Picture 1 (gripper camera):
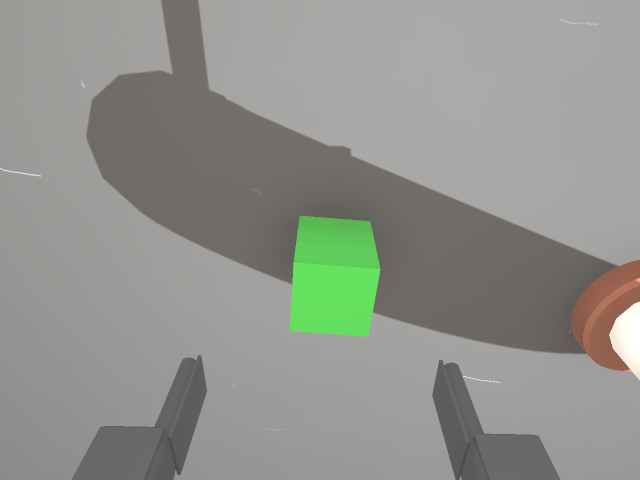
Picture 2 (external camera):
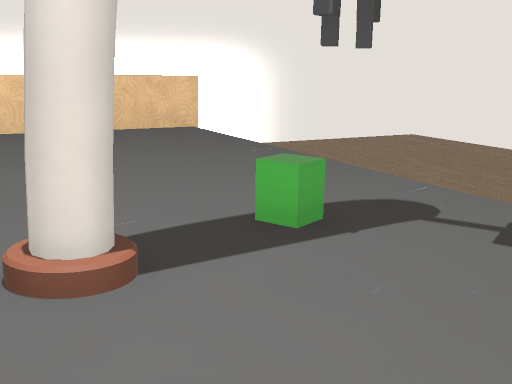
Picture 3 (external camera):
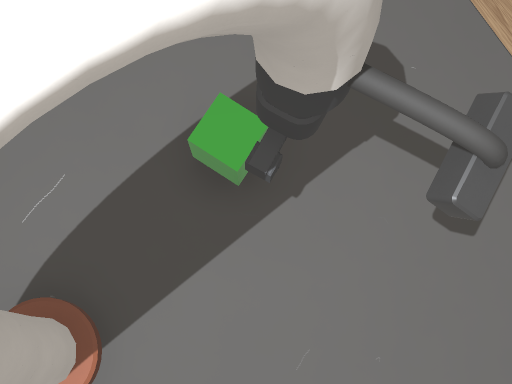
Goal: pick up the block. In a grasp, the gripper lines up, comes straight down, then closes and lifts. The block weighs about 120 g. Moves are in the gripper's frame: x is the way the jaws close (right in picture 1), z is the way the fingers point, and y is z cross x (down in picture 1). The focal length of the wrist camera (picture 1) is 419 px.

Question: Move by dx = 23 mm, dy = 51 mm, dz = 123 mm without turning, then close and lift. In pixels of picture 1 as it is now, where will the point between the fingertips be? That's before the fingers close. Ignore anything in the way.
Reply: (358, 283)

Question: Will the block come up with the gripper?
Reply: No

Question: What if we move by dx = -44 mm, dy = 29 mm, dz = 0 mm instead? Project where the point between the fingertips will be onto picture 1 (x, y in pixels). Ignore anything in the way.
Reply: (183, 437)

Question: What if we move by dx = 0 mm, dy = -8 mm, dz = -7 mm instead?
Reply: (319, 372)

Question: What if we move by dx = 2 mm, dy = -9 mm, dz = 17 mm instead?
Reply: (325, 315)
